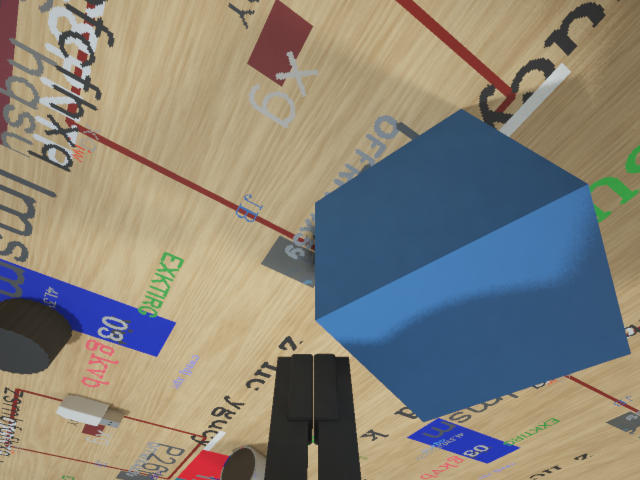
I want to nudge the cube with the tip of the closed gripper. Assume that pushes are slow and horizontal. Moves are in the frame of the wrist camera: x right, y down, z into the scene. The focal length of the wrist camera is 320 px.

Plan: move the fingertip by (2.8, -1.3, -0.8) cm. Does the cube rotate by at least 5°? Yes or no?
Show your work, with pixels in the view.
The push goes from (313, 367) to (403, 336).
In the view, it goes mostly right.
The center of mass is at (442, 263). Projected to the push's height, it's at (468, 312).
The push's line passes through the center of mass.
Pushing right, through the center of mass, slides it with almost no turn.
Answer: No

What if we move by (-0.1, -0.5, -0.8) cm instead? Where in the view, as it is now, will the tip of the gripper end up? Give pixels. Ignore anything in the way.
(310, 362)

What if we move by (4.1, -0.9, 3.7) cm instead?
(406, 314)
